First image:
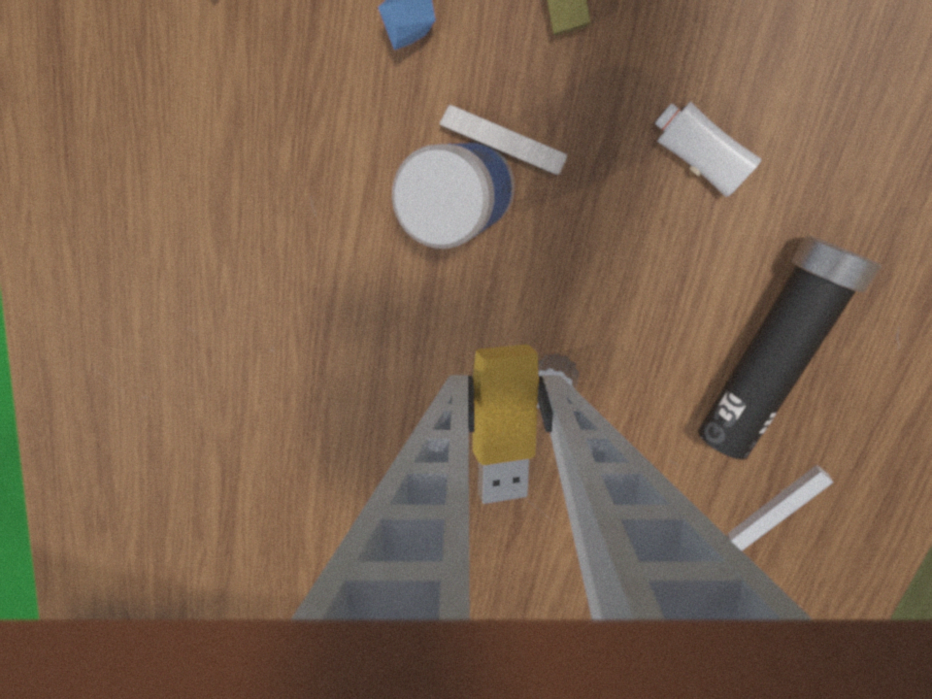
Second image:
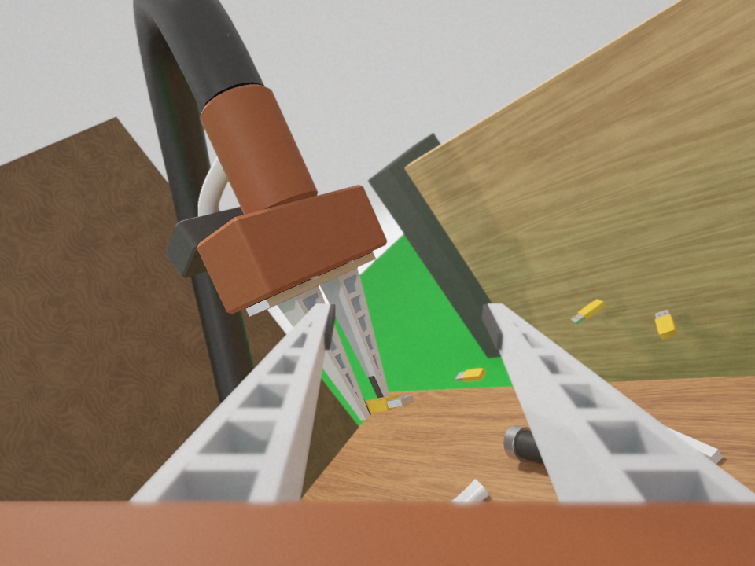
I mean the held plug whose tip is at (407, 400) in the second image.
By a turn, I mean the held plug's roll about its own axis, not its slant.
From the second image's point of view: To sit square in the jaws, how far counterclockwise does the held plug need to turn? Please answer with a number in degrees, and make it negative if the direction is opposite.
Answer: 15
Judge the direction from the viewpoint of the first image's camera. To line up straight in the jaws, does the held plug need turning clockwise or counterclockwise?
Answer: clockwise
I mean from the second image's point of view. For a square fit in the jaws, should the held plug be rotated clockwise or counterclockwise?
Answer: counterclockwise
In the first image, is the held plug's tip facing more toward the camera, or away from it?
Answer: away
